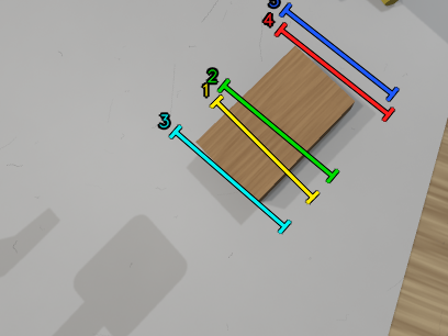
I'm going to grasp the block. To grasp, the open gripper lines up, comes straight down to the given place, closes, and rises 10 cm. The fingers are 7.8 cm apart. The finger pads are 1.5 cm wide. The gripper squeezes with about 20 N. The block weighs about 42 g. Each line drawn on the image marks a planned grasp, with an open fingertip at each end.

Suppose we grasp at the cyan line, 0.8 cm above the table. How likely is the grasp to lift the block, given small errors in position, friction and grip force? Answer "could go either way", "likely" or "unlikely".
likely
